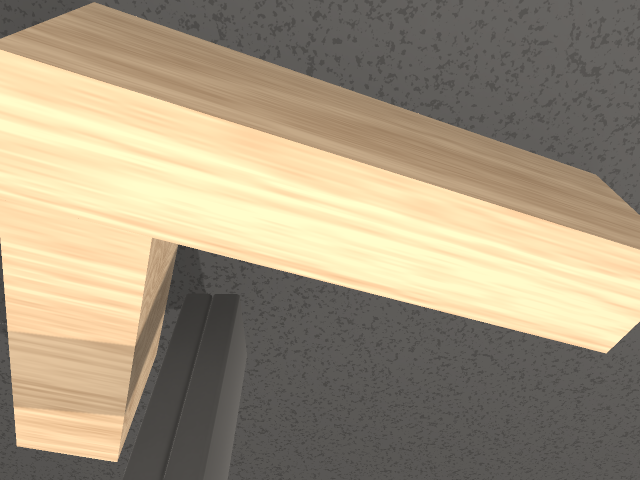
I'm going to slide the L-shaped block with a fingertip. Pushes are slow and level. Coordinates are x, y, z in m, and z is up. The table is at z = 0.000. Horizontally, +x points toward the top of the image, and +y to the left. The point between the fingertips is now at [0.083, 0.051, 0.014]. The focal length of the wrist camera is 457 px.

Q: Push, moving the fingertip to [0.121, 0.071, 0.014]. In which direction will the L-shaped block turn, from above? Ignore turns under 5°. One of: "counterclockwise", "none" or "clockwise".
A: clockwise

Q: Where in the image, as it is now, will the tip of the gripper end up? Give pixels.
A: [86, 184]

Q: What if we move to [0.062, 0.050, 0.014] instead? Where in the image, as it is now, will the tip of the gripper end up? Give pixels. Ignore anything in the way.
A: [230, 379]

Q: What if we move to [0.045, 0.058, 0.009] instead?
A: [214, 402]
